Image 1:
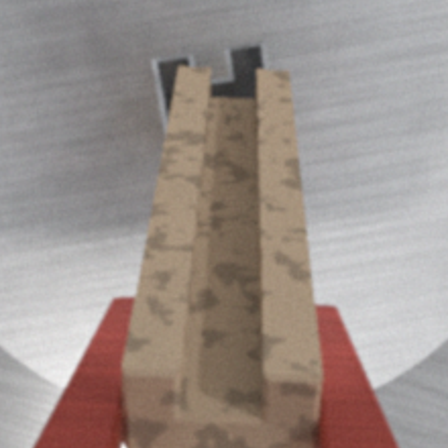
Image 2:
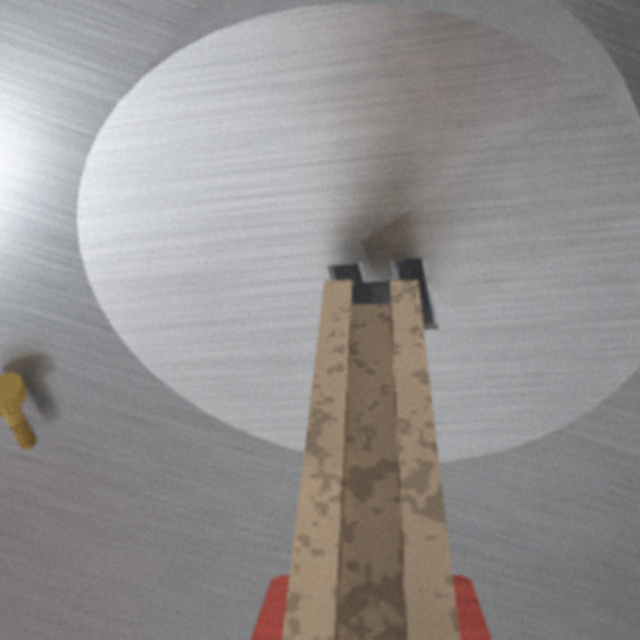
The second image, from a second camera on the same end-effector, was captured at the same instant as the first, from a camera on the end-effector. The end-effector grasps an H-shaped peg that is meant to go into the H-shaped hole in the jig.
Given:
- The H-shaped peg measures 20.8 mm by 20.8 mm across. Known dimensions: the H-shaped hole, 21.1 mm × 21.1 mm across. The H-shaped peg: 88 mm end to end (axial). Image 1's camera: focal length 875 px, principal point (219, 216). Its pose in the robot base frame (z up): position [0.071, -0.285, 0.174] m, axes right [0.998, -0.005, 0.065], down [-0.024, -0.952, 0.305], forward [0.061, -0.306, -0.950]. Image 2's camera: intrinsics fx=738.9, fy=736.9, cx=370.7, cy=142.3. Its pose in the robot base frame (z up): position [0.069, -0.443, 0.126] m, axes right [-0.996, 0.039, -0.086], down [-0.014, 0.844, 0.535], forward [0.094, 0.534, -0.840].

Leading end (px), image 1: (232, 117)
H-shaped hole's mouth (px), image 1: (217, 106)
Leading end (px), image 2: (371, 319)
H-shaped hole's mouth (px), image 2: (384, 298)
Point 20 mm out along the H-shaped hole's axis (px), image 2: (377, 364)
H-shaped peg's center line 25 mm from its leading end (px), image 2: (371, 390)
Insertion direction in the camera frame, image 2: [0.09, -0.54, 0.84]
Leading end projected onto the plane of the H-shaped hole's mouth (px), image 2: (374, 294)
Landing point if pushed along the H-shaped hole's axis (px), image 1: (229, 110)
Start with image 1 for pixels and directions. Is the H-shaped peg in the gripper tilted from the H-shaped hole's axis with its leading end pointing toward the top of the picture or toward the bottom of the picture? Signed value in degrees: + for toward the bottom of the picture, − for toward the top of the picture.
-13
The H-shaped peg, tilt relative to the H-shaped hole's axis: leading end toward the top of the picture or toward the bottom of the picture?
Up
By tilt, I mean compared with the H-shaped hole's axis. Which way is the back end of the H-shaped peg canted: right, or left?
It's canted left.
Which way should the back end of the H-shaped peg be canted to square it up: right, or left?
It should be canted right.
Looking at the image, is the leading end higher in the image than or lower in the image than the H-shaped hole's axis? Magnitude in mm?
Lower, 0.9 mm
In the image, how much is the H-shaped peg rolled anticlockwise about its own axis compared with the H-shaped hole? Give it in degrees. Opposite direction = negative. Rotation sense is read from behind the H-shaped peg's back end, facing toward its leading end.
-10
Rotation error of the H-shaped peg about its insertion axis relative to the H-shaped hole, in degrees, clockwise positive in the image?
+10
